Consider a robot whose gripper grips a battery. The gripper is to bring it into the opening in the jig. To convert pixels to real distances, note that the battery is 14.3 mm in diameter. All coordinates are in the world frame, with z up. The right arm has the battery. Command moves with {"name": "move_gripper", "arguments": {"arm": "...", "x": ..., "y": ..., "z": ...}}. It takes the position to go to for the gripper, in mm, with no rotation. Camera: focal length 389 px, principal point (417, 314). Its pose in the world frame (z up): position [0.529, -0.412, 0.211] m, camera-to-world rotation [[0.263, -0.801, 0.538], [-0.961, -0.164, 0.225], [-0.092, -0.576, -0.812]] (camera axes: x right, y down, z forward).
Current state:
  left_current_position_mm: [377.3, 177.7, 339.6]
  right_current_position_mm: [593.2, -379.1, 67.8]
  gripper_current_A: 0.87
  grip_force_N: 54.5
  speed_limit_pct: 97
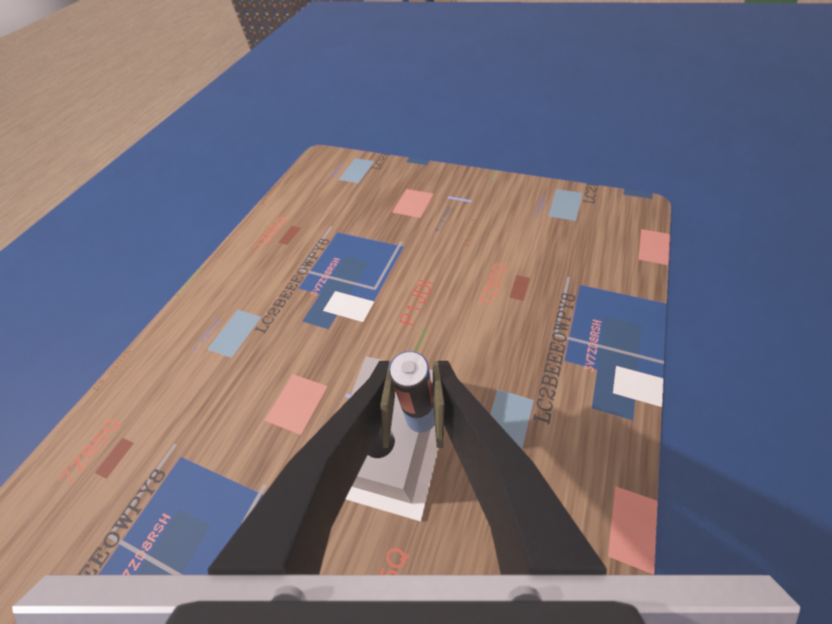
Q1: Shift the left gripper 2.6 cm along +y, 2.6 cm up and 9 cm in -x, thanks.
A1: {"name": "move_gripper", "arguments": {"arm": "left", "x": 287.3, "y": 203.7, "z": 365.6}}
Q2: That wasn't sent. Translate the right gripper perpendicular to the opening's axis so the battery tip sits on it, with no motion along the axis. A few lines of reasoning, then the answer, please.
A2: Now at [593.2, -379.1, 67.8]
Move by [-14.8, 16.0, 0.0]
x: 593.2 - 14.8 = 578.4
y: -379.1 + 16.0 = -363.1
z: 67.8 + 0.0 = 67.8
=> {"name": "move_gripper", "arguments": {"arm": "right", "x": 578.4, "y": -363.1, "z": 67.8}}
